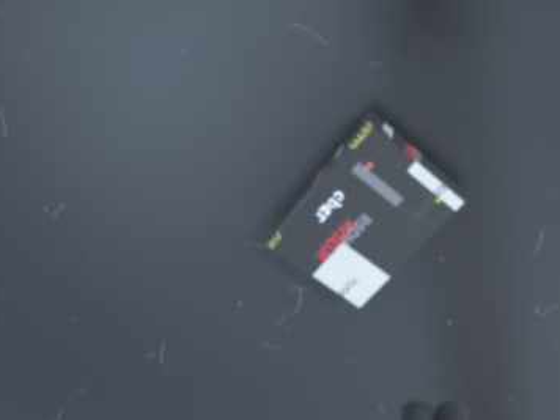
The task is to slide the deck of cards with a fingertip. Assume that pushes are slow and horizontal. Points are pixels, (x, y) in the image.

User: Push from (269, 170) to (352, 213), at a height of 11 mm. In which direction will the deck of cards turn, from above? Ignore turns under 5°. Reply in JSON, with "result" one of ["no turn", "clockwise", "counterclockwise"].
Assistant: {"result": "no turn"}
